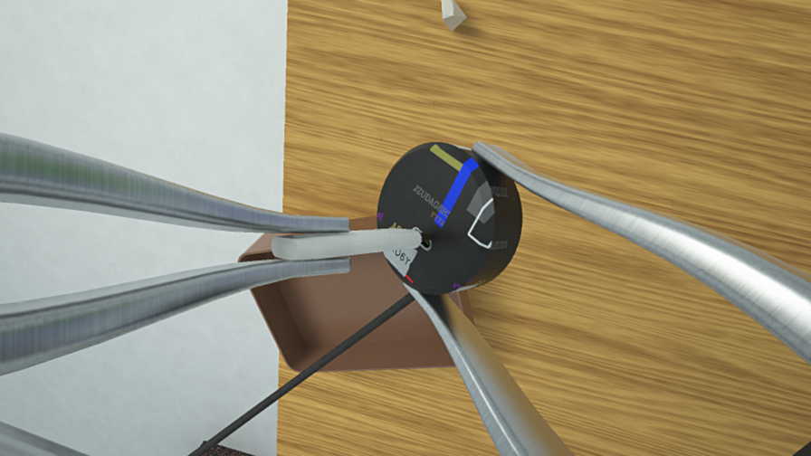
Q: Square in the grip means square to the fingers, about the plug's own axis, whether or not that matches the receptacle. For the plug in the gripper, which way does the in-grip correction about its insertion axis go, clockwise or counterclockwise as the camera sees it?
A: counterclockwise

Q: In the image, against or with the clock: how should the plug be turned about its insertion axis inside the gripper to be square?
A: against the clock

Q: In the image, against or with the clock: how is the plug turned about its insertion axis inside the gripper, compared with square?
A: with the clock

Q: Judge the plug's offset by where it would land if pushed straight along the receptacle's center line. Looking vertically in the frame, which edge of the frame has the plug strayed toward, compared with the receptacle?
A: The top edge

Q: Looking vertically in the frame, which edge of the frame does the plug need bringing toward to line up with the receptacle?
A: The bottom edge

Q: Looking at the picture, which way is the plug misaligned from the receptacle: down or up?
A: Up

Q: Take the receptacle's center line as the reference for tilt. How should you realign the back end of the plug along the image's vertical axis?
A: Tilt it up

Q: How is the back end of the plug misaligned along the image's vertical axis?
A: Tilted down

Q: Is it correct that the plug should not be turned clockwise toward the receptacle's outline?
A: No

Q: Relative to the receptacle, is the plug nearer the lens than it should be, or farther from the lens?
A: Nearer
